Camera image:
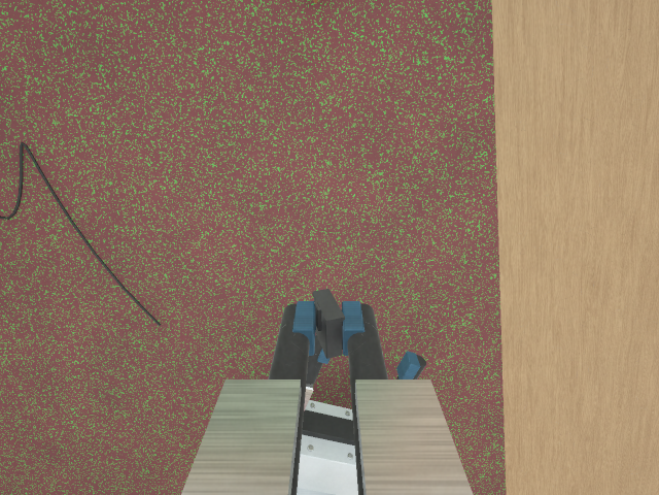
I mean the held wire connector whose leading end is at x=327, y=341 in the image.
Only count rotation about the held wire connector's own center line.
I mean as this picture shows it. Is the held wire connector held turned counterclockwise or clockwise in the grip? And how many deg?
Counterclockwise, 18 degrees
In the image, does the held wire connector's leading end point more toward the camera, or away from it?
Away
